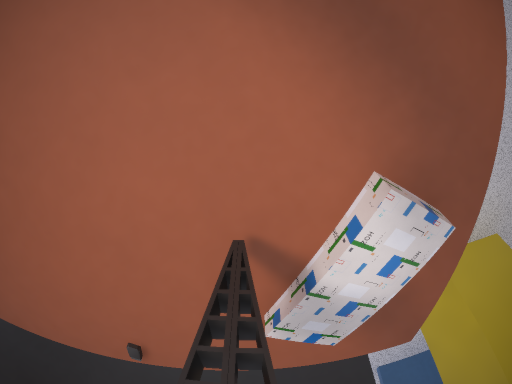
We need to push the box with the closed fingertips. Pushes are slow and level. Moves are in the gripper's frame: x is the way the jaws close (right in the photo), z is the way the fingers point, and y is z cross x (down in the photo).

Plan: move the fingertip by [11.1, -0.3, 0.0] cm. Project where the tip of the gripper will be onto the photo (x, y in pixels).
[382, 242]

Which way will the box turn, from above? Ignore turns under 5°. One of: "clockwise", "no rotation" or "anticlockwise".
clockwise

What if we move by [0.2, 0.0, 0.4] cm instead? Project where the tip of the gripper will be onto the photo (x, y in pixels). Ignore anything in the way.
[242, 245]
